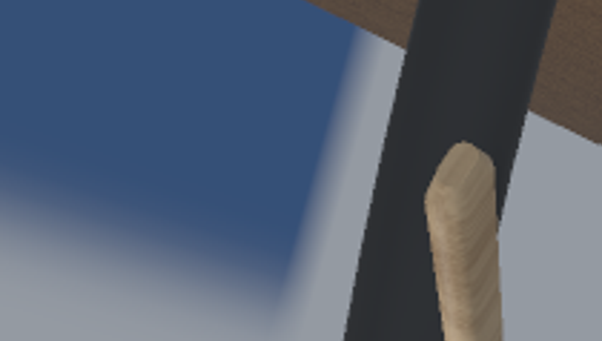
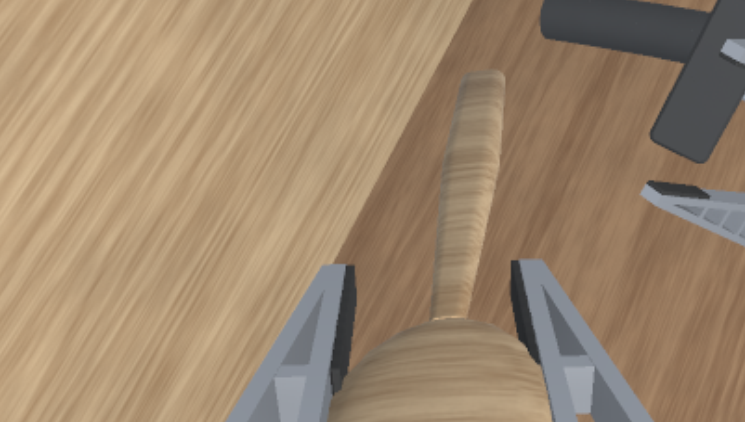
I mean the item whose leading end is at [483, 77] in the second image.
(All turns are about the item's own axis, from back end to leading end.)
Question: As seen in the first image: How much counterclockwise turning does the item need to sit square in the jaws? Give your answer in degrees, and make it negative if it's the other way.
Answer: 8.3
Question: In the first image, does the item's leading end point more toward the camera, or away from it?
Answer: toward
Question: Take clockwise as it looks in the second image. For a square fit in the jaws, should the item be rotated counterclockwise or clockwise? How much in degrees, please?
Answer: clockwise, 8.3°
